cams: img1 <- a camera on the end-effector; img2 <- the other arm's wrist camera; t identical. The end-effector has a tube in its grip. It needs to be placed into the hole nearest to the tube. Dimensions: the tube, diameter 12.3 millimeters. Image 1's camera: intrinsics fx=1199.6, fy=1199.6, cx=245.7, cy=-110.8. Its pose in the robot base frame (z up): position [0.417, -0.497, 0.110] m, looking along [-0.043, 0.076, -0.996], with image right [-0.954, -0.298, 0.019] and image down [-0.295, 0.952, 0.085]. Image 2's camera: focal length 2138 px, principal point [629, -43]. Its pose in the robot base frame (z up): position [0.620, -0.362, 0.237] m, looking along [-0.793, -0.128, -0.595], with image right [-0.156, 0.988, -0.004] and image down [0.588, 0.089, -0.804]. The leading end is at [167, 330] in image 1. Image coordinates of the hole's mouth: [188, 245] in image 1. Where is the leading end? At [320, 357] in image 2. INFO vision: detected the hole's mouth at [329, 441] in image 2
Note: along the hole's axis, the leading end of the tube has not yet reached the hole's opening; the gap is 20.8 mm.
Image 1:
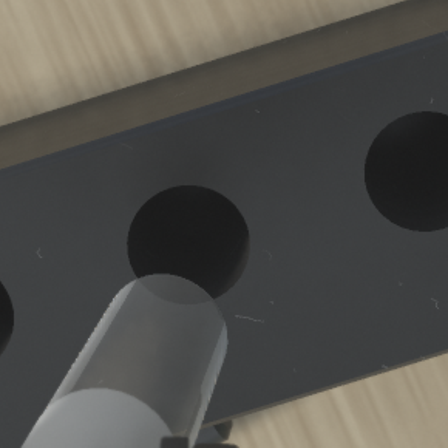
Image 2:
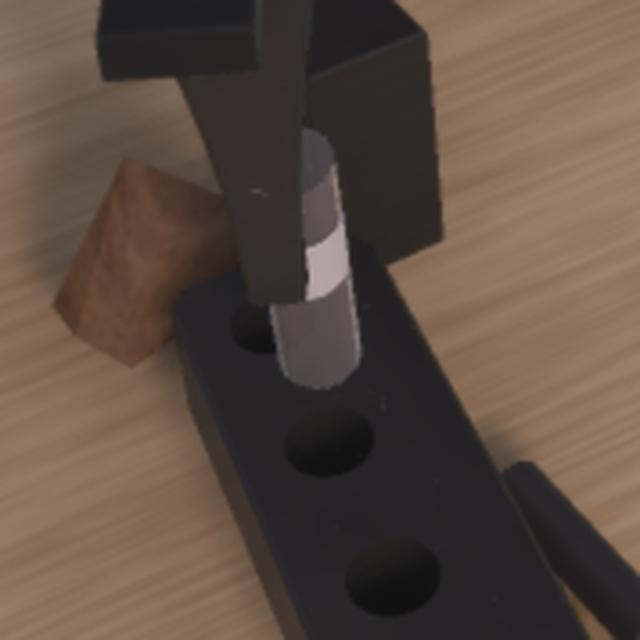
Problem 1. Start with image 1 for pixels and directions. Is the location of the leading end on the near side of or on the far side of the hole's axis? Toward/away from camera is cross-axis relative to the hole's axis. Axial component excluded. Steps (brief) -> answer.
Image 1: leading end at [167, 330], hole at [188, 245]
Image 2: leading end at [320, 357], hole at [329, 441]
Let g be the gap along the axis, d the offset away from image 1's camera, and s the offset to the right in image 1
s ≈ -1.4 mm
In image 1 it looks 8.2 mm out along the axis: 0.37 g + 0.93 d + 0.01 s = 8.2
In image 2 it looks 12.6 mm out along the axis: 0.66 g - 0.12 d + 0.74 s = 12.6
Solving: g = 20.8 mm, d = 0.6 mm
So: Far side
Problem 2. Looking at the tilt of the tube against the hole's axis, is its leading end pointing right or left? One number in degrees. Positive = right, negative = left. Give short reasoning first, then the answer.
Leading end at [167, 330]
10 mm back along its center line: [144, 379]
If it were straight, that would be at [162, 381]
The difference has a component of 18.1 px left
At about 11.13 px/mm, that's 18.1 / 11.13 = 1.6 mm
Its rear end leans asin(1.6 / 10) = 9° that way, so its leading end points right
So: 9
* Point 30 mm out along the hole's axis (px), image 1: [178, 371]
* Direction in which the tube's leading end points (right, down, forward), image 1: [0.14, -0.08, 0.99]
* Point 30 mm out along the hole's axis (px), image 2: [311, 308]
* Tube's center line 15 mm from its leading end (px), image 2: [311, 300]
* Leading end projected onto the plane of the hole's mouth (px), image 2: [332, 448]
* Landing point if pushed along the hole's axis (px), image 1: [175, 249]
